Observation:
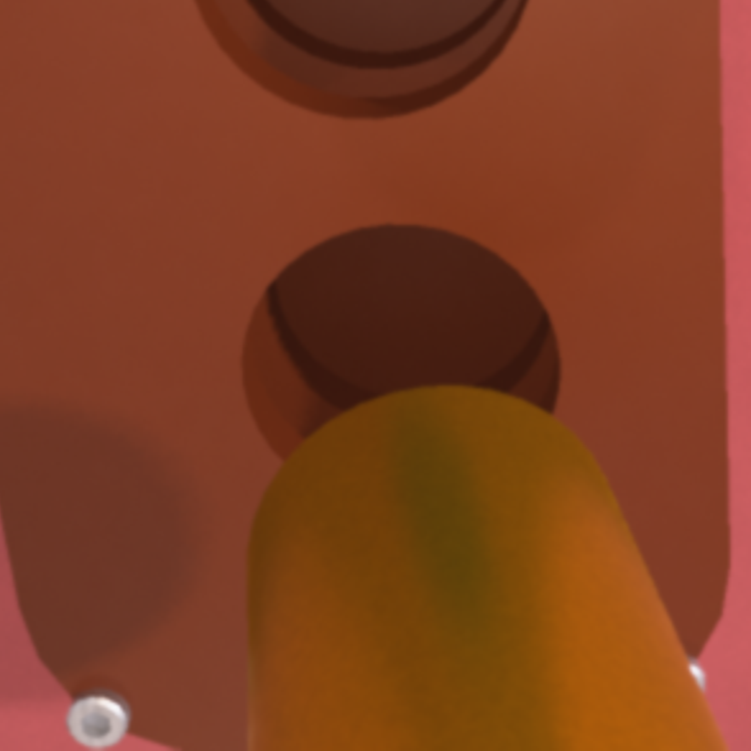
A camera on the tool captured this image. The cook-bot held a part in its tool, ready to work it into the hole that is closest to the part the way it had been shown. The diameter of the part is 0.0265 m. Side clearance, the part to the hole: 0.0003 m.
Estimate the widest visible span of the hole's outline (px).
319 px
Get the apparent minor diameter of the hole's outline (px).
285 px
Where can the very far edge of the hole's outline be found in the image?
(390, 510)
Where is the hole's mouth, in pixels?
(401, 372)
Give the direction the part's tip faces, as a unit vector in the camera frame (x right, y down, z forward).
[-0.16, -0.31, 0.94]
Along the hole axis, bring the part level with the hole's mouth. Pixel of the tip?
(444, 401)
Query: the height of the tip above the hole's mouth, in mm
23.0 mm
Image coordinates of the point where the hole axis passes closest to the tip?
(384, 521)
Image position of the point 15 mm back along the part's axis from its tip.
(464, 688)
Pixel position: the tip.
(435, 555)
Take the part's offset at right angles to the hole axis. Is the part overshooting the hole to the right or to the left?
right
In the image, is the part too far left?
No
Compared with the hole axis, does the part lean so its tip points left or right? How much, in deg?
Left, 9°
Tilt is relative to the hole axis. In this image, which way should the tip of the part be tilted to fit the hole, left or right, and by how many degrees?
Right, 9 degrees
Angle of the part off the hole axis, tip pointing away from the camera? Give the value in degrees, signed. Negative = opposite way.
2
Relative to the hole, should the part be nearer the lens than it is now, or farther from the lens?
Nearer
